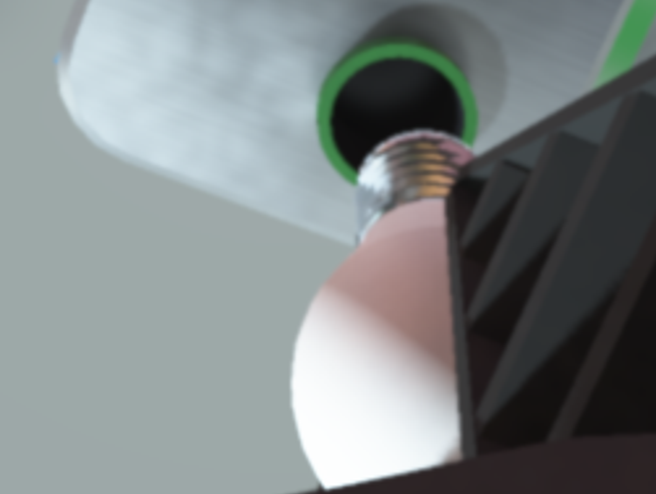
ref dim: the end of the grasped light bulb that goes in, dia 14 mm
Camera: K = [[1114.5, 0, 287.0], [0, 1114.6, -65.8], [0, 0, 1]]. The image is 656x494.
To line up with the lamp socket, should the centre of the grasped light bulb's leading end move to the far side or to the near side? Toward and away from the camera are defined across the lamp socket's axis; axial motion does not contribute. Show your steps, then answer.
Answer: Leading end at (423, 190), lamp socket at (397, 121)
Gap along the axis ≈ 15.9 mm
Pushed straight in, it lands at (407, 133)
Its miss has a component of 13.5 px to the far side
Scale that way ≈ 8.25 px/mm
Offset = 13.5 / 8.25 = 1.6 mm
So: near side
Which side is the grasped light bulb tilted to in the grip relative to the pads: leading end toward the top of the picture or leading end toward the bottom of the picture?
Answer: up
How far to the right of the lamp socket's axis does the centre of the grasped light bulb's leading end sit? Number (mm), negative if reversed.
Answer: +0.7
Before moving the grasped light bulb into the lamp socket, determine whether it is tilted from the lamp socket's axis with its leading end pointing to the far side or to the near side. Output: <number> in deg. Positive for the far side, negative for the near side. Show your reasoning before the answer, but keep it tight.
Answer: Leading end at (423, 190)
30 mm back along its center line: (450, 390)
If it were straight, that would be at (469, 357)
The difference has a component of 28.6 px to the far side
At about 12.11 px/mm, that's 28.6 / 12.11 = 2.4 mm
Its rear end leans asin(2.4 / 30) = 5° that way, so its leading end points to the near side
So: -5
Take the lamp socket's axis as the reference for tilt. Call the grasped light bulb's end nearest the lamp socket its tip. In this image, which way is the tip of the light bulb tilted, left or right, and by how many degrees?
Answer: Right, 4 degrees
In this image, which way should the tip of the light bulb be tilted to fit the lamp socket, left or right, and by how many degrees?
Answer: Left, 4 degrees
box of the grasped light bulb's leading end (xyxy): [356, 130, 490, 249]
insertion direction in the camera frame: [0.00, -0.19, 0.98]
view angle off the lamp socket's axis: 21 deg
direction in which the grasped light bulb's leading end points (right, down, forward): [0.05, -0.28, 0.96]
